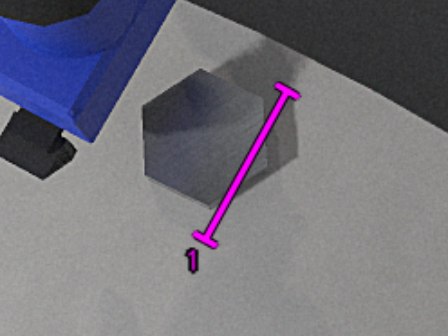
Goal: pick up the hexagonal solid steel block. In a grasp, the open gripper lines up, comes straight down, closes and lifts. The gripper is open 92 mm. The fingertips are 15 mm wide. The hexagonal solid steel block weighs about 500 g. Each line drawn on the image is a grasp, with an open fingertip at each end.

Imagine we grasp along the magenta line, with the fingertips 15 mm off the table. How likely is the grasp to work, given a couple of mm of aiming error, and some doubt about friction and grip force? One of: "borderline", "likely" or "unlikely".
unlikely
